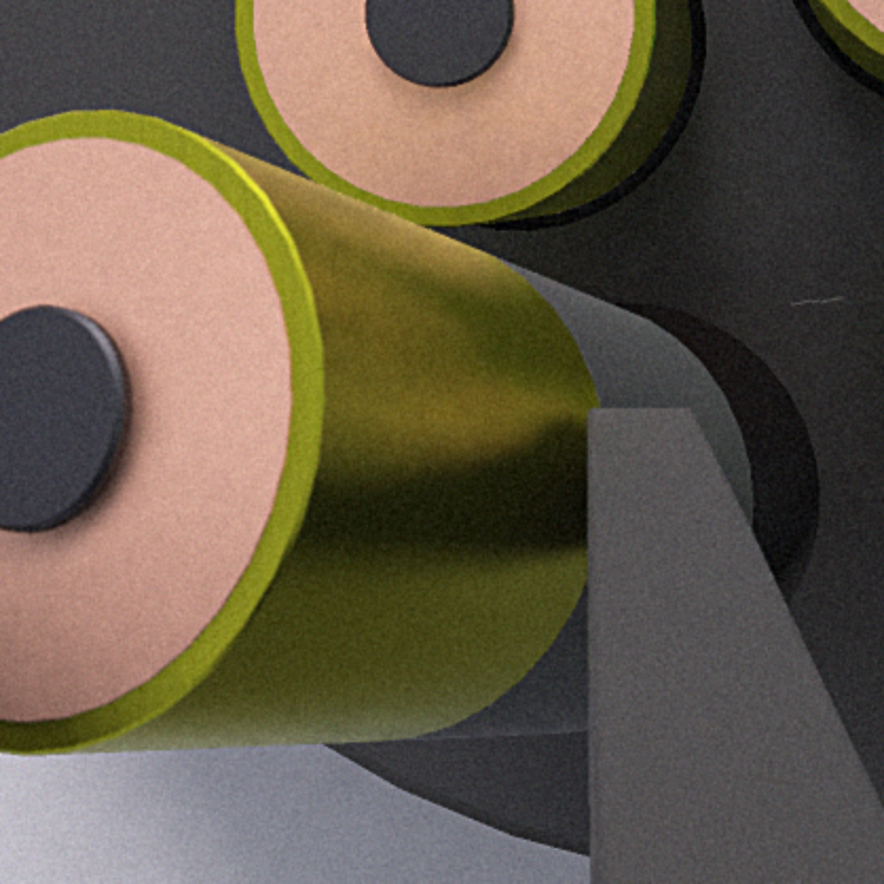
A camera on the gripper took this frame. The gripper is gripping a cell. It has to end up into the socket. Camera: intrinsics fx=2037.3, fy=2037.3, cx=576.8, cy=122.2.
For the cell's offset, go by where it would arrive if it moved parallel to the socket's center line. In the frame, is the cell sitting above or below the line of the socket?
Above

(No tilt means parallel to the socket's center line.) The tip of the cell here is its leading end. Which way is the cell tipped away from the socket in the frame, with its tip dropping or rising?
dropping

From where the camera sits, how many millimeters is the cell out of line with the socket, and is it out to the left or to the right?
2.1 mm, to the left

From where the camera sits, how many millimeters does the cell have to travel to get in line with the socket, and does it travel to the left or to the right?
2.1 mm, to the right

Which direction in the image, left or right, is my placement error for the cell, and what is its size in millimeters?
Left, 2.1 mm

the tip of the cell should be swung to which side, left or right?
left

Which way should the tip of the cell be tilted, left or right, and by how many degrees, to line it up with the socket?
Left, 17.1 degrees
